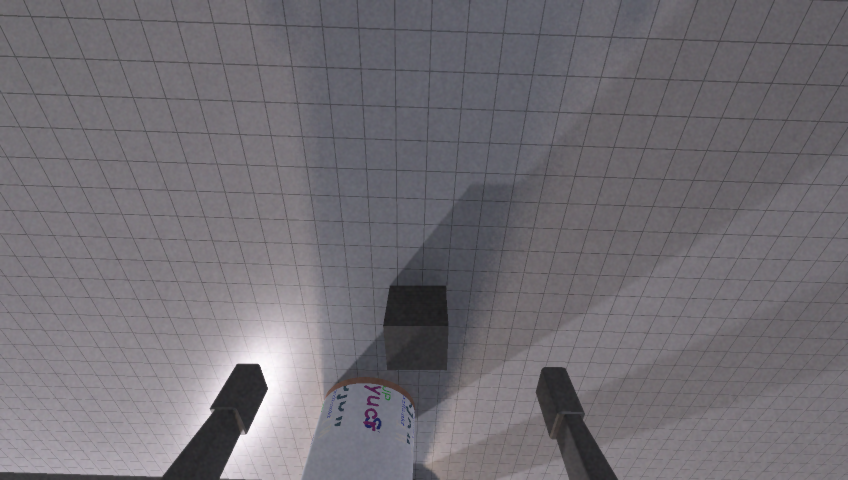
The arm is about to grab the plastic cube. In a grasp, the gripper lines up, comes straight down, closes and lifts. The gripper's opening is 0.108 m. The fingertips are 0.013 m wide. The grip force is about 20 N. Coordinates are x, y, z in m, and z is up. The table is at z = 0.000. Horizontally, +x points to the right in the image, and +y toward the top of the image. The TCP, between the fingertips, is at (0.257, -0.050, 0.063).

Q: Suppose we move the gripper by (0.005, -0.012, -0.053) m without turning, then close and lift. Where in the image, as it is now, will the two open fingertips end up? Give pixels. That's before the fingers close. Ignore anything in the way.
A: (320, 308) and (516, 310)

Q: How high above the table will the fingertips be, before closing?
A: 0.010 m

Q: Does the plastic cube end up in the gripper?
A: Yes.
